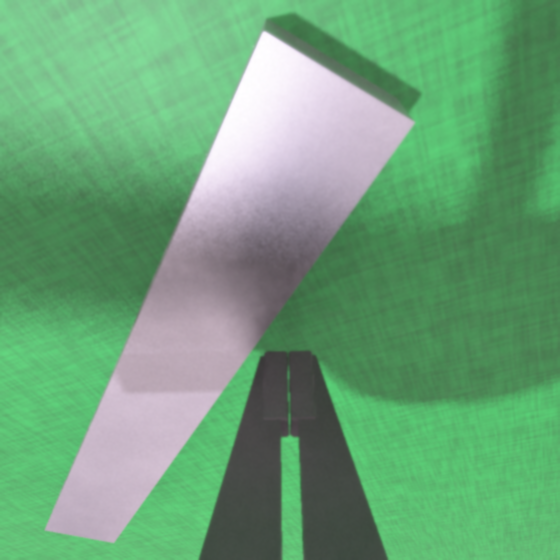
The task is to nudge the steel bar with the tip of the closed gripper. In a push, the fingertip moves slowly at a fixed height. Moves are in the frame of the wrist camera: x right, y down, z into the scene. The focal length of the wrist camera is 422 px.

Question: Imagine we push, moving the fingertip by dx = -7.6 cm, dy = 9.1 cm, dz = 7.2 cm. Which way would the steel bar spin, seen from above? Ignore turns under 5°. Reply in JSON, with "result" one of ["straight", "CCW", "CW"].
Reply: {"result": "straight"}

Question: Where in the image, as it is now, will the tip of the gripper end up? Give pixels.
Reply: (123, 526)
